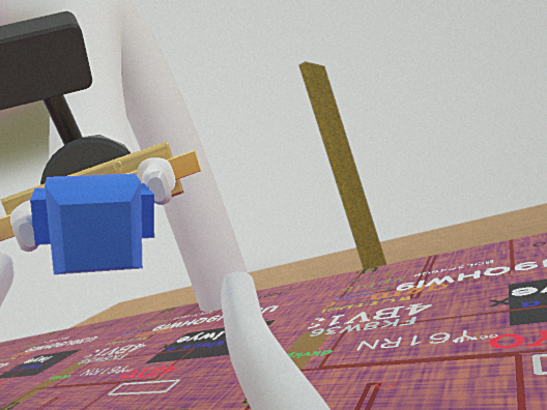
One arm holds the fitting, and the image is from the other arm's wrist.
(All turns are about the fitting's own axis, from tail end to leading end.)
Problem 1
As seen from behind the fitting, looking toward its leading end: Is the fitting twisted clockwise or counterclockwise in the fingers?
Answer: counterclockwise

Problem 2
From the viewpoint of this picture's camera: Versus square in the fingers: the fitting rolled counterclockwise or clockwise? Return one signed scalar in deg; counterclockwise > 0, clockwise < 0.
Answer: -16.7

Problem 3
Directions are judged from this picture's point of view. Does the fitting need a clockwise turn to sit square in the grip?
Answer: no

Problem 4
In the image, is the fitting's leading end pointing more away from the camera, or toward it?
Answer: toward
